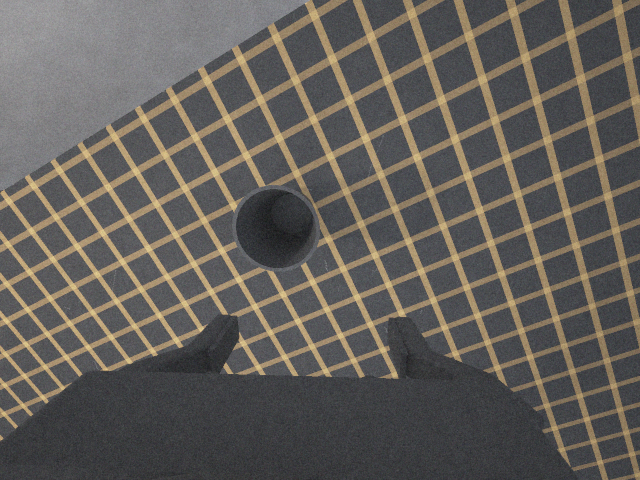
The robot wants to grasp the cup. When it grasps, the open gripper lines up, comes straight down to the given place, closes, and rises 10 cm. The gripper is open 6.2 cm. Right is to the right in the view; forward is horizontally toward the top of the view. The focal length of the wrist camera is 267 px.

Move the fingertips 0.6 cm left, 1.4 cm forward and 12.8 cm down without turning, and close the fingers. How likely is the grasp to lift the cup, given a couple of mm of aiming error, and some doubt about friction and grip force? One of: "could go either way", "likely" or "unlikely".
unlikely

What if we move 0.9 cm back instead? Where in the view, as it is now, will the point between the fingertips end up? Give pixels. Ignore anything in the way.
[312, 347]

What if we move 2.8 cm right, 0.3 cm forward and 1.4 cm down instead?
[374, 305]

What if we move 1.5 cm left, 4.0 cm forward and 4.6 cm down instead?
[291, 214]

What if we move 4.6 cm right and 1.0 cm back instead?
[423, 353]
